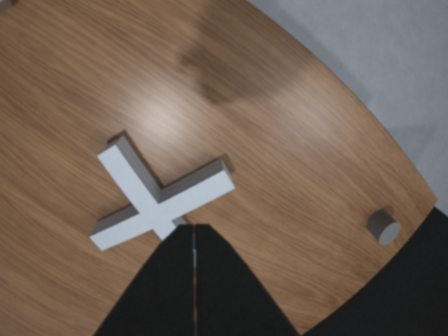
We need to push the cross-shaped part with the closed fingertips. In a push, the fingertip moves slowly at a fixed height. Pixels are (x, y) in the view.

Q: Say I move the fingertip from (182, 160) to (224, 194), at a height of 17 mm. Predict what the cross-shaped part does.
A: It slides, and turns clockwise by about 25° (seen from above).
